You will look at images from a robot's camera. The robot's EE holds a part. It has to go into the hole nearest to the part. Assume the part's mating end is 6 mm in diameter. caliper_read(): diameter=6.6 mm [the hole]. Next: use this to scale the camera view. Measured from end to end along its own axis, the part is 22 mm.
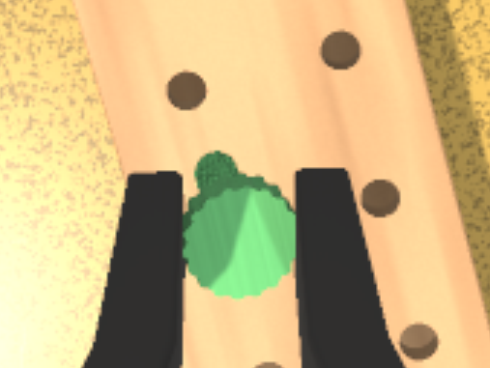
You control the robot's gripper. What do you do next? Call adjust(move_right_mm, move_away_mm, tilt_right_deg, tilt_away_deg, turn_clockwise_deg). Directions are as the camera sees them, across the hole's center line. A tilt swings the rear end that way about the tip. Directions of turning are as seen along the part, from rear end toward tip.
adjust(-5.3, 1.5, -9, 0, 0)
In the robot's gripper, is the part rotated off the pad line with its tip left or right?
left
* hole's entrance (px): (186, 91)
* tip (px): (215, 171)
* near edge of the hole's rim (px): (188, 71)
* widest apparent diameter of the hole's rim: 41 px
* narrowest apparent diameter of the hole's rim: 39 px
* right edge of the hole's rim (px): (206, 92)
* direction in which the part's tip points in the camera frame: [-0.17, -0.14, 0.98]
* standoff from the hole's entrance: 0.0366 m
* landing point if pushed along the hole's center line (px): (220, 84)
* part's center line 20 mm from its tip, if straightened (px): (212, 234)
